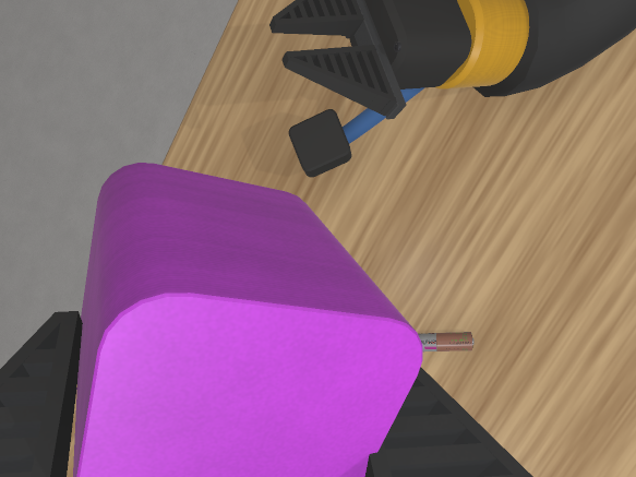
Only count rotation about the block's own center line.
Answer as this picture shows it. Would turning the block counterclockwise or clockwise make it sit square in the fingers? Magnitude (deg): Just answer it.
15° counterclockwise
